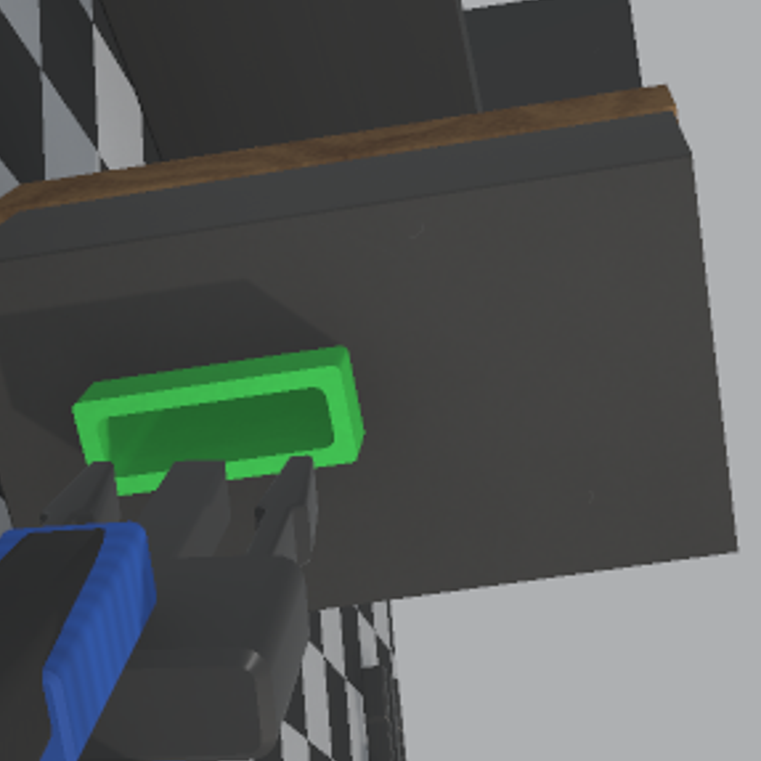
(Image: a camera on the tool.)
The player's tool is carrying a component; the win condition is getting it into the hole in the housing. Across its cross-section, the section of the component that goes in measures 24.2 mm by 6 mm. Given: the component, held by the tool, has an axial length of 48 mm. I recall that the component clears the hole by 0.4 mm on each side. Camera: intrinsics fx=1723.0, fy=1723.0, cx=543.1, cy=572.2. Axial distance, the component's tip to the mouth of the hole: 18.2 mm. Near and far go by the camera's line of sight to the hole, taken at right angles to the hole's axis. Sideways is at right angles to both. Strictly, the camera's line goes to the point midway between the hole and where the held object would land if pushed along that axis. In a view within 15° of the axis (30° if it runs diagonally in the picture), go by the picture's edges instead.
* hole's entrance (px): (215, 432)
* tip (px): (204, 488)
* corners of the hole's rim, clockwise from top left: (93, 419), (324, 385), (336, 446), (109, 479)
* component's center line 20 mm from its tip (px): (160, 565)
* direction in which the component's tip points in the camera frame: [0.01, -0.38, 0.92]
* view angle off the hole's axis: 21°
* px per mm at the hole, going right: 9.5
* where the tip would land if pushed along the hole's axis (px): (235, 429)
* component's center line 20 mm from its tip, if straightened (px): (161, 568)
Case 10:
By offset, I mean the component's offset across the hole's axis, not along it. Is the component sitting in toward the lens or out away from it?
in
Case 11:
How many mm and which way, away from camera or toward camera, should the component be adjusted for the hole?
1.5 mm away from the camera.
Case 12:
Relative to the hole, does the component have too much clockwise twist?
Yes.
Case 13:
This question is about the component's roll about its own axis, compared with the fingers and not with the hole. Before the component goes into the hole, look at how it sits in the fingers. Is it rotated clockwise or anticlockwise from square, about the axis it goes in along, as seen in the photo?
It's rotated clockwise from square.
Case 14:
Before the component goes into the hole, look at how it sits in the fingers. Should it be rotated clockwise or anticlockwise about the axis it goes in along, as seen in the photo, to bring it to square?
It should be rotated anticlockwise.
